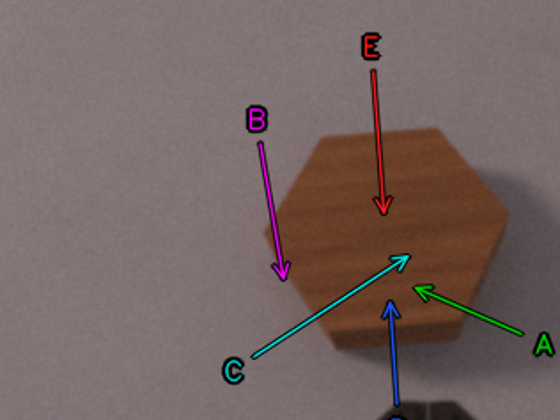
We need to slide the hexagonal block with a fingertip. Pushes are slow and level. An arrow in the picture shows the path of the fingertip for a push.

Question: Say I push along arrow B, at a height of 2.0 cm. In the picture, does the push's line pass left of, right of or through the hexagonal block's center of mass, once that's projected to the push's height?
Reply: Left of it

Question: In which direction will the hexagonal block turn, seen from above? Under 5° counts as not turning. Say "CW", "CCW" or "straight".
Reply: CCW
